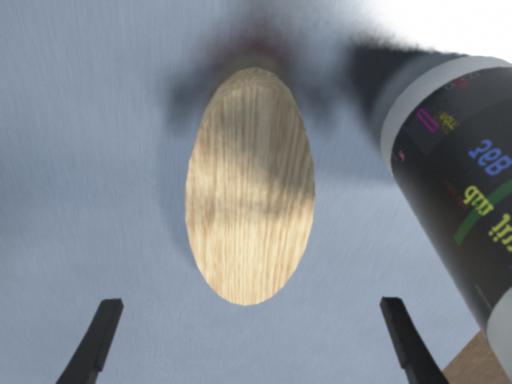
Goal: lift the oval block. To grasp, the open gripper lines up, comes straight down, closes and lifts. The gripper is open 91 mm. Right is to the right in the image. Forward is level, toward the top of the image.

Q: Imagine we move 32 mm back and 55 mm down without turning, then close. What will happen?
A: It's held firmly, and lifts cleanly.

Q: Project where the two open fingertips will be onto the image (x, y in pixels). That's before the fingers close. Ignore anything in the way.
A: (166, 251) and (336, 250)

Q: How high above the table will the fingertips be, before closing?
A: 11 mm
